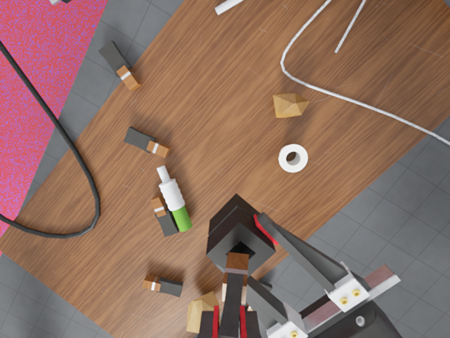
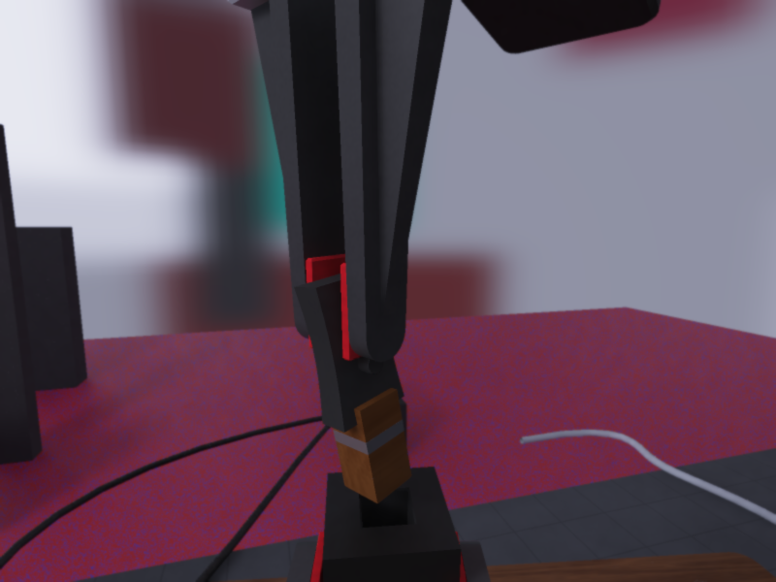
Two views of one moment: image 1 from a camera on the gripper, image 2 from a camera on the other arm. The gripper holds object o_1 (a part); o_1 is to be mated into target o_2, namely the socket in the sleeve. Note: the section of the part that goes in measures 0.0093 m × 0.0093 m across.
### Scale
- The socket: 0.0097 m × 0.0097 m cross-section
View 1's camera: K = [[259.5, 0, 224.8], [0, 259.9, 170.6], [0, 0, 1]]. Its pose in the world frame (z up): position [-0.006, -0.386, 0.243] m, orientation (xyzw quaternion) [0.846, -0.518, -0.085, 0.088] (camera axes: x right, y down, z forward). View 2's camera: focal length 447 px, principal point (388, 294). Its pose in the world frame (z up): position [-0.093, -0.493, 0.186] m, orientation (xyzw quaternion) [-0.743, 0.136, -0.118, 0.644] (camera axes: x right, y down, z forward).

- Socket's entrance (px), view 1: (240, 253)
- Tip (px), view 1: (238, 261)
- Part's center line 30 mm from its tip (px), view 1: (230, 320)
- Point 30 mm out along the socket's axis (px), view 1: (245, 303)
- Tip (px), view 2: (378, 482)
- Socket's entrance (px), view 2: (386, 506)
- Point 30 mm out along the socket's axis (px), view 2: (385, 361)
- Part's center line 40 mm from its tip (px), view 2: (341, 281)
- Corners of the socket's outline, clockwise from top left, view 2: (360, 491), (407, 488), (414, 522), (362, 526)
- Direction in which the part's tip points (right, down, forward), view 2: [0.16, 0.97, 0.20]
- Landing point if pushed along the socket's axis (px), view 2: (378, 503)
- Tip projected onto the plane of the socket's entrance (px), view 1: (237, 254)
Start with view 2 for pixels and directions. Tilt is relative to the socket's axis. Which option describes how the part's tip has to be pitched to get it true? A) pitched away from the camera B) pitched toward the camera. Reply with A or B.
A
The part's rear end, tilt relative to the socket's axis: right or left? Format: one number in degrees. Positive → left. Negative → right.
9
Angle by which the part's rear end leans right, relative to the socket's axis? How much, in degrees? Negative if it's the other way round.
-9
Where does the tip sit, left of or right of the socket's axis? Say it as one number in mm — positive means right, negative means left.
-1.5
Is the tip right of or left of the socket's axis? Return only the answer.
Left
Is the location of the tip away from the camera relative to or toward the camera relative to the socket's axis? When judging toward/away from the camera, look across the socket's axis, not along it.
Away
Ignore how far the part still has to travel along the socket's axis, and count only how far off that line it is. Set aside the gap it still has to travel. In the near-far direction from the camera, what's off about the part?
It's too far from the camera.
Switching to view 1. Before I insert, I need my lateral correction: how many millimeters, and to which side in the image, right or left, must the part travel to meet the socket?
1.6 mm, right
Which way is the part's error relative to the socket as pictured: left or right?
Left
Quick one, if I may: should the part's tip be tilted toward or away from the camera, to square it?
Away
